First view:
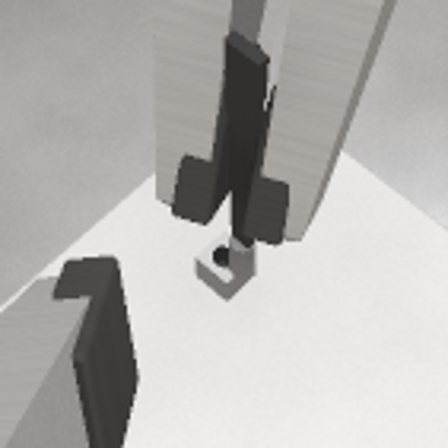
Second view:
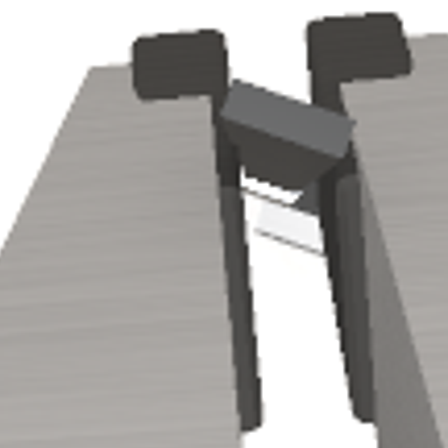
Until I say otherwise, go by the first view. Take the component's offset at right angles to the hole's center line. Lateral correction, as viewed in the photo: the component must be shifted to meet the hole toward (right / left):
Left

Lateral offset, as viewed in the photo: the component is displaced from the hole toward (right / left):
Right

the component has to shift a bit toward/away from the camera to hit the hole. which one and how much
away, 2.1 mm
